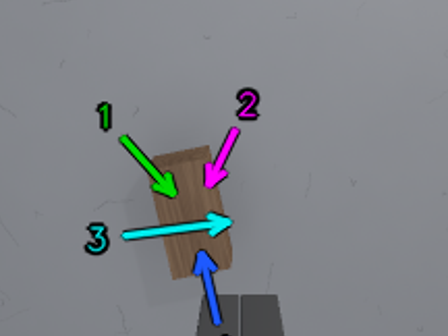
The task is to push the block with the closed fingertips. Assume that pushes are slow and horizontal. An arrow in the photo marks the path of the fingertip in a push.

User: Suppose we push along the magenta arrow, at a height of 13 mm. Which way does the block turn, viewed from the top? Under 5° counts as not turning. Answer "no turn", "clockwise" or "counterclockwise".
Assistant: counterclockwise
